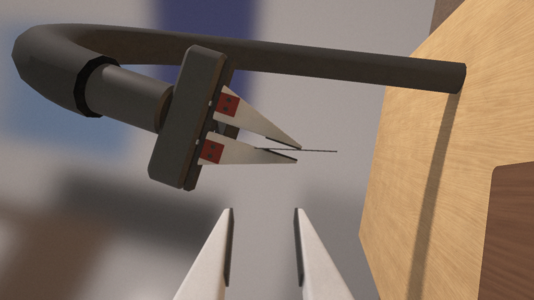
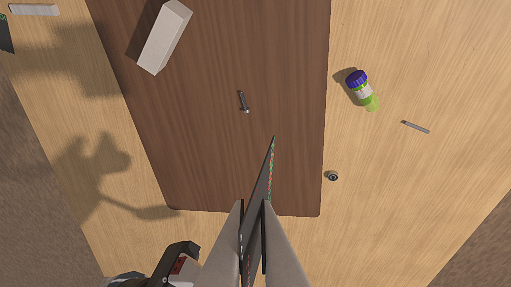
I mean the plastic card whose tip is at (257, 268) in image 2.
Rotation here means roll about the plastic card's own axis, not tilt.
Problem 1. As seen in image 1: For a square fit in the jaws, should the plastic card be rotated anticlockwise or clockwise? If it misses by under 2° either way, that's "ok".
clockwise
